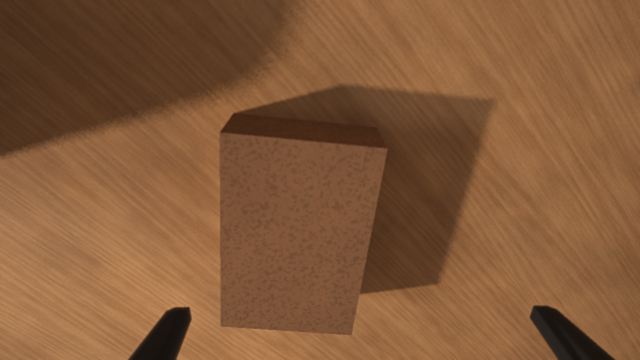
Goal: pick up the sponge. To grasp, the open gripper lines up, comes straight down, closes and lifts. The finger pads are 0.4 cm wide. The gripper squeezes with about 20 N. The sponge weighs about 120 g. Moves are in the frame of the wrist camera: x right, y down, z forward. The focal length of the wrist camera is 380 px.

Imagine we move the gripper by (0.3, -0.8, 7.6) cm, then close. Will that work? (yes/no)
no

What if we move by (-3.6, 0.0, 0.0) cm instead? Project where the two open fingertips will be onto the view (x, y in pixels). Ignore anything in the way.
(42, 312) and (383, 310)

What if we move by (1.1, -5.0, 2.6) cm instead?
(255, 123) and (518, 124)

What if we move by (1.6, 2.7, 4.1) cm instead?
(277, 349) and (513, 347)

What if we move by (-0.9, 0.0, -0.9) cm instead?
(138, 325) and (512, 324)

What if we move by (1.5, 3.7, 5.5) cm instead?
(279, 357) and (491, 355)

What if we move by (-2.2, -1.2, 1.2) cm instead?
(125, 254) and (425, 253)
